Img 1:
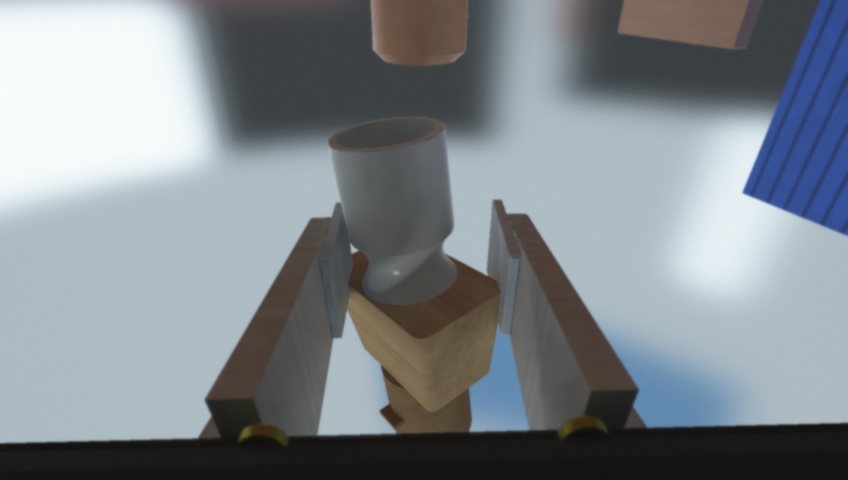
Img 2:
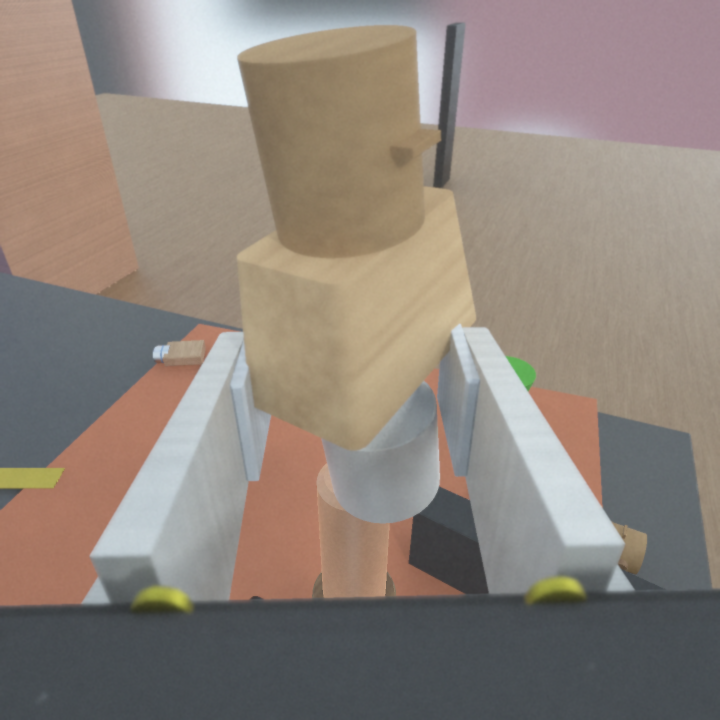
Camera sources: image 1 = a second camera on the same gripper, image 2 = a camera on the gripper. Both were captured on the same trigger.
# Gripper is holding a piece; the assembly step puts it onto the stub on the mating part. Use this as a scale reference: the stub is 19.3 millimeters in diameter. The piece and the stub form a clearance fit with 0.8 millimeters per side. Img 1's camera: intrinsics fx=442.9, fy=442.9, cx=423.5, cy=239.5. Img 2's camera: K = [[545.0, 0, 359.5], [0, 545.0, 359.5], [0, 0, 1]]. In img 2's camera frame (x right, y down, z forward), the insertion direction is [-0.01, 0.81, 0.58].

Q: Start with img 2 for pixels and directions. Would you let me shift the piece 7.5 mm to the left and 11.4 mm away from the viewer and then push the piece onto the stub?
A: Not yet. Swing the piece's back end 7° to the right and 3° away from the viewer, pivoting on its leading end. Then make that move, and guide it straight on.

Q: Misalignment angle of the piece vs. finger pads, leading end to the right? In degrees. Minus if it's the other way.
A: 6
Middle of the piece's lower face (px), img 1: (385, 131)
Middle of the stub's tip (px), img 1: (419, 59)
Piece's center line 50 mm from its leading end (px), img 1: (417, 324)
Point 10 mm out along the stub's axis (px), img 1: (419, 106)
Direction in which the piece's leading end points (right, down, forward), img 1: [-0.12, -0.87, -0.47]
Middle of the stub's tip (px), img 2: (354, 475)
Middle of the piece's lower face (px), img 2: (385, 478)
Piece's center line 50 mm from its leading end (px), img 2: (359, 285)
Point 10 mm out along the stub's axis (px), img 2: (354, 447)
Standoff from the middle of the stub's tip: 12.0 mm
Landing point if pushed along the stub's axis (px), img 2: (384, 513)
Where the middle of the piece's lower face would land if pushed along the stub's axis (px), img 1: (383, 69)

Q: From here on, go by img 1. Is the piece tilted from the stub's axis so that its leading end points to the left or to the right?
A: Left

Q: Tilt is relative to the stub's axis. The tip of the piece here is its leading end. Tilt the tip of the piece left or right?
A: Right
